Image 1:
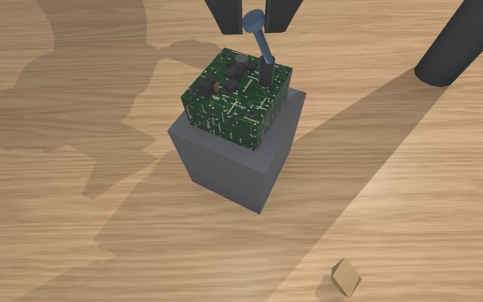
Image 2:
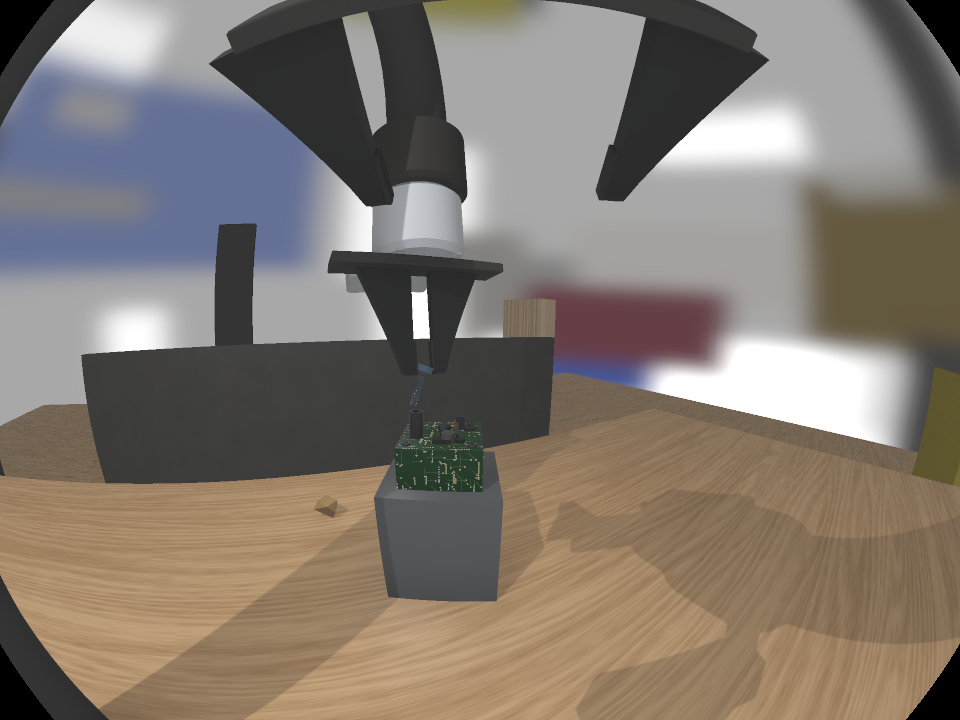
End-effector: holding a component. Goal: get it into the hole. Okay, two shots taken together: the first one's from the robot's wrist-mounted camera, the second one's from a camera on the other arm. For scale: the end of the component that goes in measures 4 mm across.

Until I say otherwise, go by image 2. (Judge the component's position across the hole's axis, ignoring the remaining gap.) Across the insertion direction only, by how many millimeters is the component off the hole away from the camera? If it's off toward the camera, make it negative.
+4.2 mm
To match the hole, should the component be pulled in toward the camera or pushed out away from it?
Pulled in
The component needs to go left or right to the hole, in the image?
Right
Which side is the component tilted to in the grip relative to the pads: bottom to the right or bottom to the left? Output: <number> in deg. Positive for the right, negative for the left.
-22
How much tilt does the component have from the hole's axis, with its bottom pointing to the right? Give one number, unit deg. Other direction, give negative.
-19
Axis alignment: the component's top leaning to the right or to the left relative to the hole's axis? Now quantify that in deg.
19° right
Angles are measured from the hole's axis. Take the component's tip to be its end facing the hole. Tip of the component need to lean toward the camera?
No
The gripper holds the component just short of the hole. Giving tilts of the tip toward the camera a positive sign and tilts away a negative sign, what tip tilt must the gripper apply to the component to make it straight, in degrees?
-10°
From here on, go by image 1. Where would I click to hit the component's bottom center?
(269, 61)
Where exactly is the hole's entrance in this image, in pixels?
(267, 59)
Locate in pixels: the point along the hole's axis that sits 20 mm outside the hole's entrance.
(270, 18)
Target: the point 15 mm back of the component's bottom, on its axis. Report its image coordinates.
(259, 35)
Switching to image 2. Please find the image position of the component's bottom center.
(412, 405)
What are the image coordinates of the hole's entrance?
(416, 411)
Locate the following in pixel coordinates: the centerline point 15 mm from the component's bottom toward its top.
(420, 380)
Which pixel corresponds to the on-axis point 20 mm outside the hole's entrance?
(415, 375)
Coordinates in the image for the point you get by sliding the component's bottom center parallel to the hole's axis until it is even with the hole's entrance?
(412, 409)
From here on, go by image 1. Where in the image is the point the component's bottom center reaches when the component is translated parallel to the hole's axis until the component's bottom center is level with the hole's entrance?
(269, 65)
